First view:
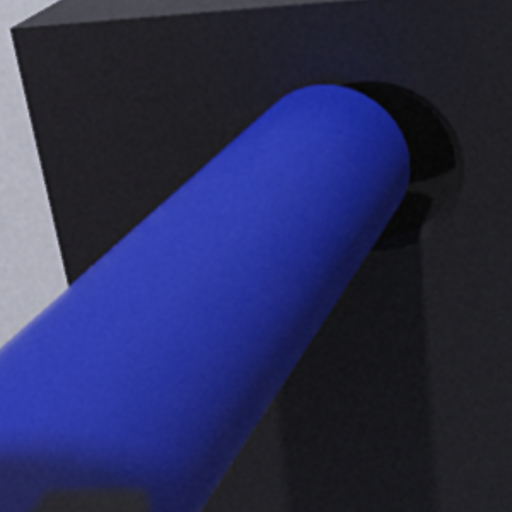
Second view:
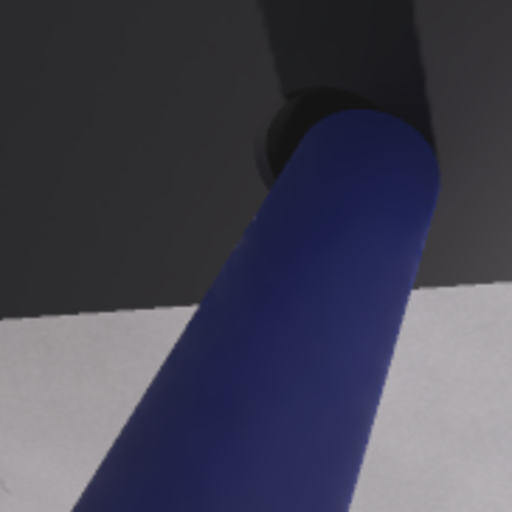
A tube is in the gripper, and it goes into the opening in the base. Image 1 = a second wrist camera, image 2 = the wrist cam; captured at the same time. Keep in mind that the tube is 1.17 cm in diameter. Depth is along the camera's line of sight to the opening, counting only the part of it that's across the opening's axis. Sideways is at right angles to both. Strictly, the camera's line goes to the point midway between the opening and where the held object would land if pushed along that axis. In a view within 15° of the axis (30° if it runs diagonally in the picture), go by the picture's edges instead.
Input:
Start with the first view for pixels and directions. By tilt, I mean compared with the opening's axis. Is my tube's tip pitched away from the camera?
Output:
No.
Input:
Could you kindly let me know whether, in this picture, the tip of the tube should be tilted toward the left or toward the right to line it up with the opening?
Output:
The tip should be tilted toward the left.
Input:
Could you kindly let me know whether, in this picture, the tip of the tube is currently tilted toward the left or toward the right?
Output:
The tip is tilted toward the right.
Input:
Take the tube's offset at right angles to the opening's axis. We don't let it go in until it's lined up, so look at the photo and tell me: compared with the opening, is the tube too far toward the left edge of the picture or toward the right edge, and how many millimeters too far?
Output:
Toward the left edge, 3 mm
